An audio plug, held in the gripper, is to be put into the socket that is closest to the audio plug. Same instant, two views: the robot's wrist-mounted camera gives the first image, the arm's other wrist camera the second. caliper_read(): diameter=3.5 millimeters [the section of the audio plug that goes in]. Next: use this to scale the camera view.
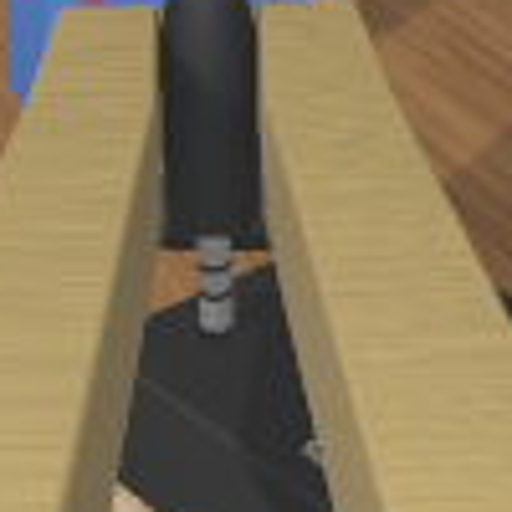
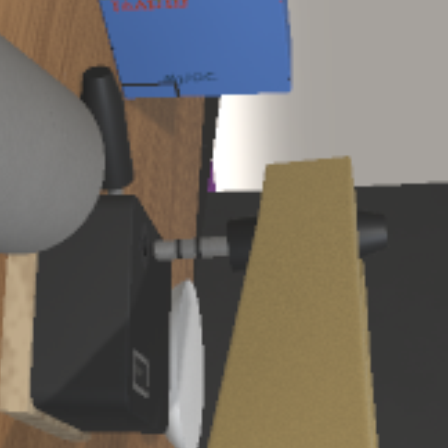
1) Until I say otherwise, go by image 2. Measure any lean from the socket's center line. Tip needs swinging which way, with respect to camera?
Toward the camera.

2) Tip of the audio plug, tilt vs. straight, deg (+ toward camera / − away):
-2°

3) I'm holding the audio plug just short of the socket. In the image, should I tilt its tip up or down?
Up

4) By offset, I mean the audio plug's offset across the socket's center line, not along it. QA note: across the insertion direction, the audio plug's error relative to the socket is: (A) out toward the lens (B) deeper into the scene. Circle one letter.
A

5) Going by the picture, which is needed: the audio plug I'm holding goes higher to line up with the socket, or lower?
higher
